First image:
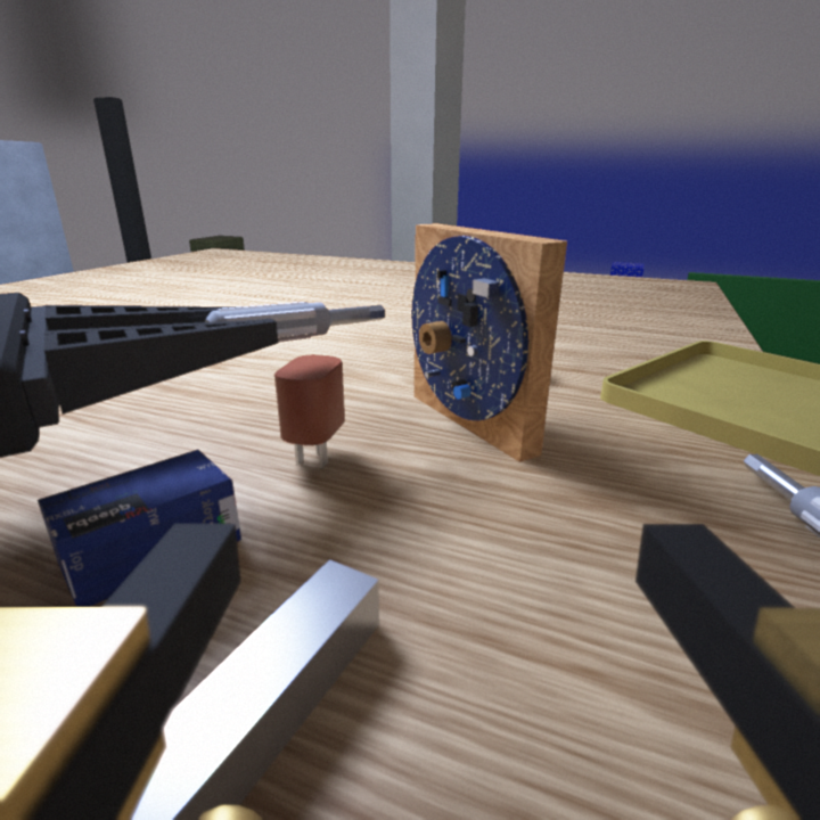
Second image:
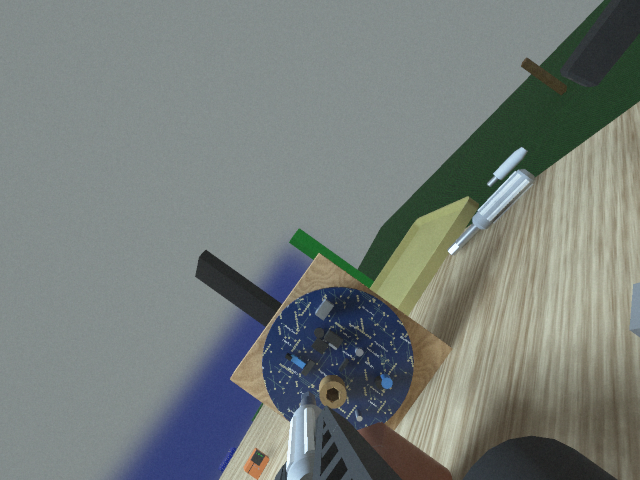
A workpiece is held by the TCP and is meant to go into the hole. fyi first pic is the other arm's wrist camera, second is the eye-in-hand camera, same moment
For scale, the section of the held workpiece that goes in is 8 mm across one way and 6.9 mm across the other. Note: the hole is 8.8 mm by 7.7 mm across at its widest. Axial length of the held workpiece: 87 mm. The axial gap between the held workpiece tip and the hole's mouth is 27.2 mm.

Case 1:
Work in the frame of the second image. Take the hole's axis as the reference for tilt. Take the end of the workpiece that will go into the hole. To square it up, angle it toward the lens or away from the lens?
Toward the lens
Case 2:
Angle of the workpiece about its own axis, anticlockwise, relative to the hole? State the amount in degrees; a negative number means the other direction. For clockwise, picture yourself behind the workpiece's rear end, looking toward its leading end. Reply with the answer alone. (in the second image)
0
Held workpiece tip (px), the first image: (381, 312)
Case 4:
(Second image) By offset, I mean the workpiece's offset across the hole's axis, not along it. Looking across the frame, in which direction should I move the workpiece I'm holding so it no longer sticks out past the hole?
To the right.
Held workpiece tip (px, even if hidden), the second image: (307, 398)
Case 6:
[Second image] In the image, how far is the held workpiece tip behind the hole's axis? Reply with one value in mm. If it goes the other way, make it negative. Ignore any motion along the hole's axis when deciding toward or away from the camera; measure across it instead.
-10.9
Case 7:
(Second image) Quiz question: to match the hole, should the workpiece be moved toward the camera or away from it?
Away from it
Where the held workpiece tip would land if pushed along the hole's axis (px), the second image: (308, 378)
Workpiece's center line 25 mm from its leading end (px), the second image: (308, 414)
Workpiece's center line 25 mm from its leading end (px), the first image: (339, 316)
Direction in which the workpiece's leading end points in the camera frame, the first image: [0.77, -0.20, 0.61]
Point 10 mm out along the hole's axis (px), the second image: (334, 402)
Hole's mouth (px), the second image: (333, 395)
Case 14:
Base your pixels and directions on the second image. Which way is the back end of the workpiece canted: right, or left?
It's canted right.
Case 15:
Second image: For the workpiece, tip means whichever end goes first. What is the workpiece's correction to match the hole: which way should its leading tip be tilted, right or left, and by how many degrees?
Right, 2 degrees
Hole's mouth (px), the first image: (427, 339)
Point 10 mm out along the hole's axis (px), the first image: (411, 341)
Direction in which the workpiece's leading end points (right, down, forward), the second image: [-0.03, 0.15, 0.99]
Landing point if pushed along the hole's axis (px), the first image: (427, 306)
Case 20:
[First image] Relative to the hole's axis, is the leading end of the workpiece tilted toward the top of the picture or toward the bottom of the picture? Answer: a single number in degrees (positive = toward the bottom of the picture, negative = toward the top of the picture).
1
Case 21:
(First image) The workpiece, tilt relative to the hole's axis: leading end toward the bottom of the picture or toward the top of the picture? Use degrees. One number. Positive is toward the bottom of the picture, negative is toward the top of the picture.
1
